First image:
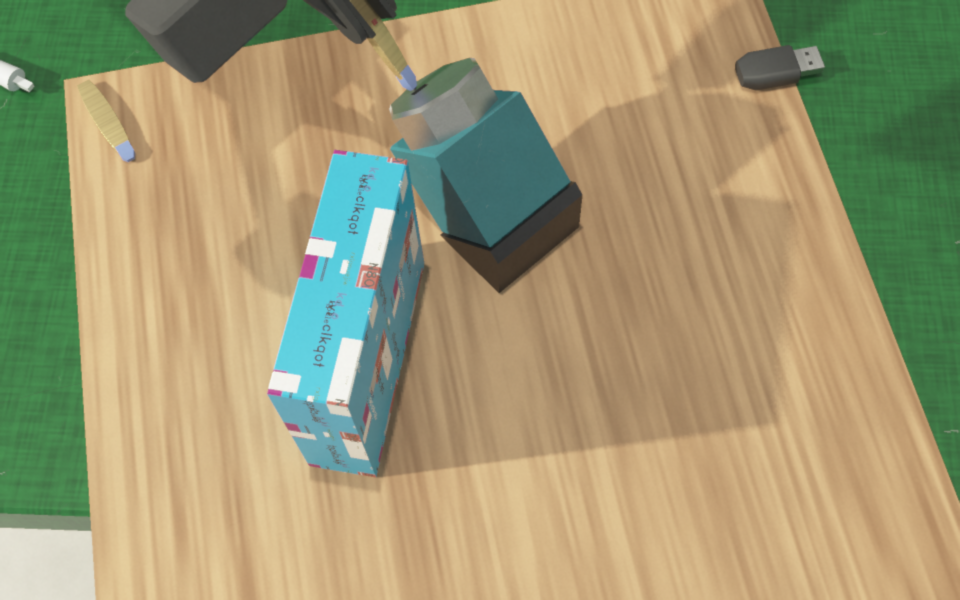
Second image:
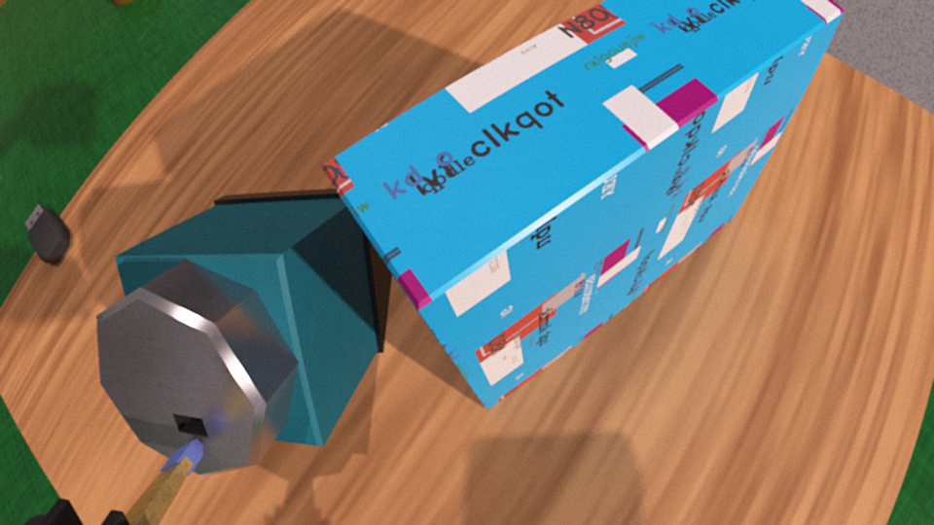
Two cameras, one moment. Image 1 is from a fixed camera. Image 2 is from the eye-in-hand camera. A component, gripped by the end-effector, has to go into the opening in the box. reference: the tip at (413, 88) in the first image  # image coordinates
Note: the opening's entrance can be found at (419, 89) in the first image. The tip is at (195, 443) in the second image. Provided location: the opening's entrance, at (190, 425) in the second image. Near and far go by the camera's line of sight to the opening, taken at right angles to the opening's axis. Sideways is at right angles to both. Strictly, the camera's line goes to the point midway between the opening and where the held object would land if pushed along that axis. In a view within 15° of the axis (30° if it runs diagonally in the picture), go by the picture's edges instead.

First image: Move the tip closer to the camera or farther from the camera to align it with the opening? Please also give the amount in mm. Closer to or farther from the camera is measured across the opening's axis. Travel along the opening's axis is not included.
closer, 3.4 mm
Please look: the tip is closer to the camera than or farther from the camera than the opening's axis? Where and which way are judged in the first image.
farther
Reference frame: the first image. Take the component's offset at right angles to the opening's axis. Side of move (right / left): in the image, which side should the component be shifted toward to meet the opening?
Right
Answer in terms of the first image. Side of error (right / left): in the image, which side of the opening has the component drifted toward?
Left
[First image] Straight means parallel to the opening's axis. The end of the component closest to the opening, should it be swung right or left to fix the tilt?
It should be swung left.
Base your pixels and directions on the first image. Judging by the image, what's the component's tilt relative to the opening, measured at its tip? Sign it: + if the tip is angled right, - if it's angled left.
3°
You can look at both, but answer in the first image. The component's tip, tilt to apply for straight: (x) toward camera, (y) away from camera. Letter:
y
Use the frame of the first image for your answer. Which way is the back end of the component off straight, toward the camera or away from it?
Away from the camera, by 2°.
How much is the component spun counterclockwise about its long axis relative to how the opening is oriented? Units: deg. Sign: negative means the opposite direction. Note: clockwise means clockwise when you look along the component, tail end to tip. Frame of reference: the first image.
30
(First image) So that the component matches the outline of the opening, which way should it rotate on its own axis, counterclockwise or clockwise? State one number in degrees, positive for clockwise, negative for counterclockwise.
30
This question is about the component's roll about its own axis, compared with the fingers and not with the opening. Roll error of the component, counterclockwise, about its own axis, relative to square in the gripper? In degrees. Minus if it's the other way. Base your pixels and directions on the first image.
30
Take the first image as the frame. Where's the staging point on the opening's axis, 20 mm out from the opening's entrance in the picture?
(393, 46)
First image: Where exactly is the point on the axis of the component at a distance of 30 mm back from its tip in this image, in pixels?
(371, 24)
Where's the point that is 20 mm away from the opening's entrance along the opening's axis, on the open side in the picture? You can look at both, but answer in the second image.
(132, 491)
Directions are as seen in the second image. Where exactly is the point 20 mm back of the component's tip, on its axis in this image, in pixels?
(144, 515)
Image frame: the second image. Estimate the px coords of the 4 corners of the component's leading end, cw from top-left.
(188, 442), (197, 438), (203, 444), (194, 448)
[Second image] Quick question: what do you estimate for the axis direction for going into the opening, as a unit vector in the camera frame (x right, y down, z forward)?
[0.13, -0.34, 0.93]
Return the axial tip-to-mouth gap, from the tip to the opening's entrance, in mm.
0.8 mm
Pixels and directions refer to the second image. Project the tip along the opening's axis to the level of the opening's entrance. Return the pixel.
(197, 441)
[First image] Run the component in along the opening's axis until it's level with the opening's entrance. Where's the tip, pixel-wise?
(414, 89)
